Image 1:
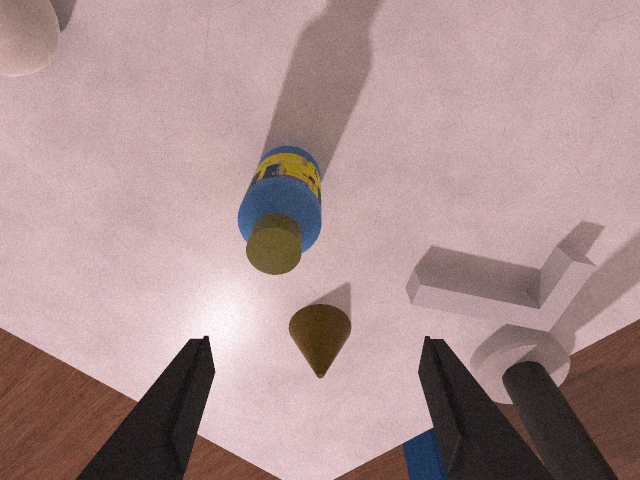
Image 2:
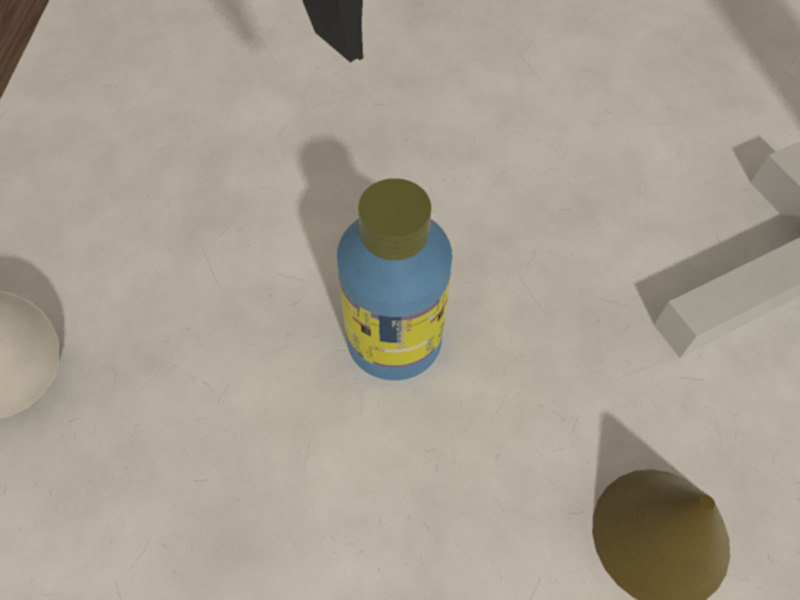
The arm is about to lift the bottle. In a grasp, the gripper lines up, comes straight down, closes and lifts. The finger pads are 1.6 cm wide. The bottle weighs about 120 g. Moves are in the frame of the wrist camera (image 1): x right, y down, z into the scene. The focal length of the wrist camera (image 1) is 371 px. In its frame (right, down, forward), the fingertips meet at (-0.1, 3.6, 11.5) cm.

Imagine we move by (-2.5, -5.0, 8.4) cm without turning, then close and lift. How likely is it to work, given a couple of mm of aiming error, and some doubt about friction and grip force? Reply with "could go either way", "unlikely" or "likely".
could go either way
